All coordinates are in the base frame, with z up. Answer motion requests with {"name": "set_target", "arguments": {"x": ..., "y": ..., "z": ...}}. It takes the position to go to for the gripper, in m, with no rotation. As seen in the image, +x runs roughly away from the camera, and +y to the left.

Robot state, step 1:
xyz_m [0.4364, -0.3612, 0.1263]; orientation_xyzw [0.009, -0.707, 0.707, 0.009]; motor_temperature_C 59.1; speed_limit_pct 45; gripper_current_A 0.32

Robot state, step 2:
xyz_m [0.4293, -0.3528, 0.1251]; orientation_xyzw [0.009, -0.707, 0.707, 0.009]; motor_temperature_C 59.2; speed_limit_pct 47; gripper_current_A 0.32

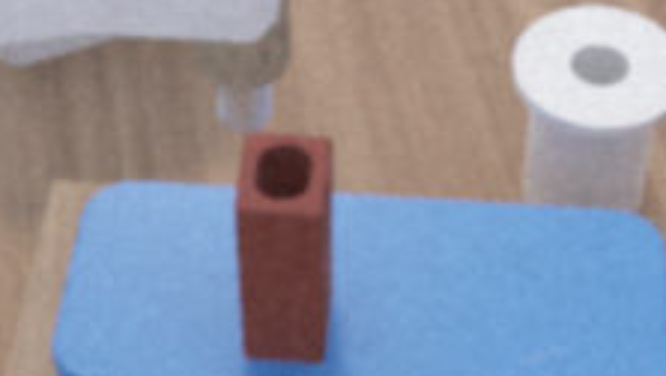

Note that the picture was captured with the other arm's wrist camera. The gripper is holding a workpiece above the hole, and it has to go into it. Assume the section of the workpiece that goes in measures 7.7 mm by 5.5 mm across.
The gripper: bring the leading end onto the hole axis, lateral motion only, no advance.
{"name": "set_target", "arguments": {"x": 0.4377, "y": -0.3555, "z": 0.1251}}

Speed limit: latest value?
47%

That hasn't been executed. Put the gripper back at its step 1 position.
{"name": "set_target", "arguments": {"x": 0.4364, "y": -0.3612, "z": 0.1263}}
